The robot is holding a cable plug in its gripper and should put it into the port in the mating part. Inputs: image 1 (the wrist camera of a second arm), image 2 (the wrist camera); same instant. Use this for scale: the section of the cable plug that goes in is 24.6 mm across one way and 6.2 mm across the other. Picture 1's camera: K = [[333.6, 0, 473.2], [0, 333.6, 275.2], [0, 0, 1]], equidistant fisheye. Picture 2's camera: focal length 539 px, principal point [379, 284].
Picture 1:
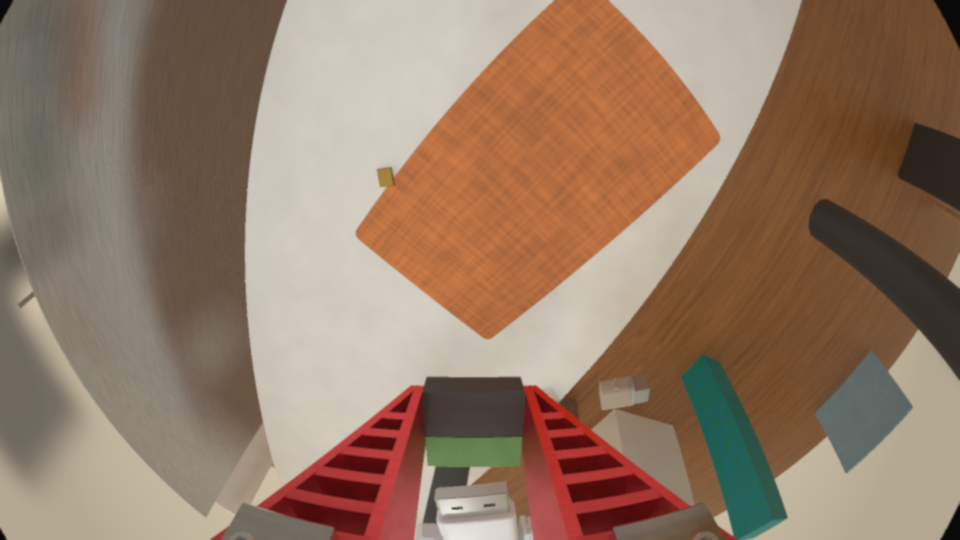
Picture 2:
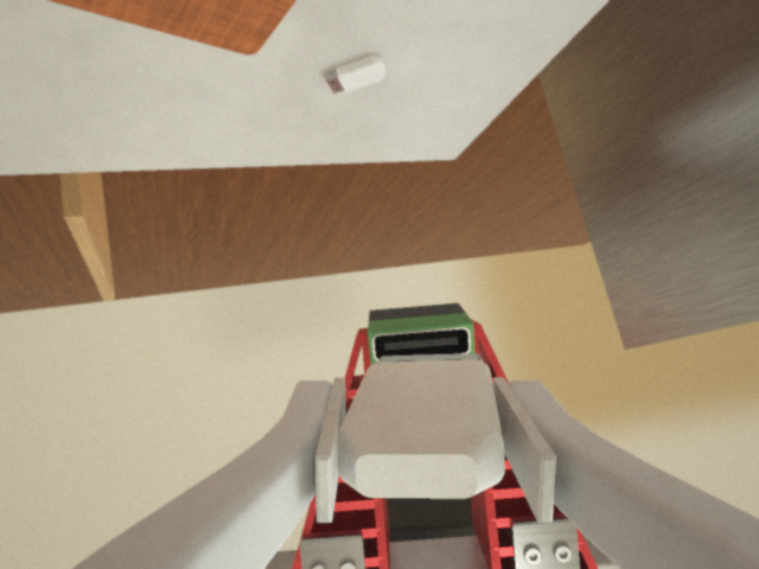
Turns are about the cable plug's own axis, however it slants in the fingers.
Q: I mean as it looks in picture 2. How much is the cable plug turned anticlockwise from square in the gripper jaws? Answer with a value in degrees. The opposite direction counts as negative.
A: 4.3

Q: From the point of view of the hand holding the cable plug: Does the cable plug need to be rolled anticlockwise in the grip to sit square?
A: no

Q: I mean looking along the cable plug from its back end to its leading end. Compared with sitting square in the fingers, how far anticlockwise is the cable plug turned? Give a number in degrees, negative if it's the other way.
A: 4.3

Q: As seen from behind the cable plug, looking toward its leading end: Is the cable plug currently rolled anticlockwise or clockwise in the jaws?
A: anticlockwise
